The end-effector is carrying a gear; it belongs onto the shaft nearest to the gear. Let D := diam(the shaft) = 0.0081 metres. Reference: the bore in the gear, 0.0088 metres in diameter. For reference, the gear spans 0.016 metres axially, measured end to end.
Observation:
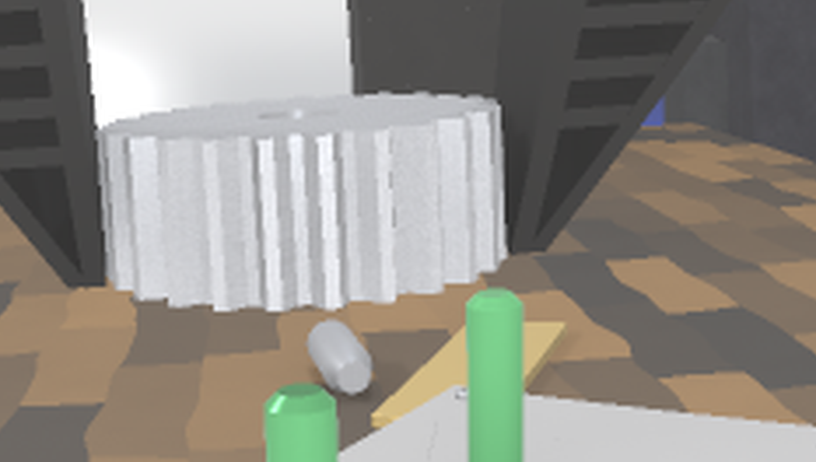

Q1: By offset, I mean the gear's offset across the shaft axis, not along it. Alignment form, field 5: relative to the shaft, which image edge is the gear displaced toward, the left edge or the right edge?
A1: Right edge

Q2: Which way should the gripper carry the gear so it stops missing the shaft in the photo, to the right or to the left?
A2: It should carry it to the left.

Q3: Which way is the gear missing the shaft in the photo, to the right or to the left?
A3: It's missing it to the right.
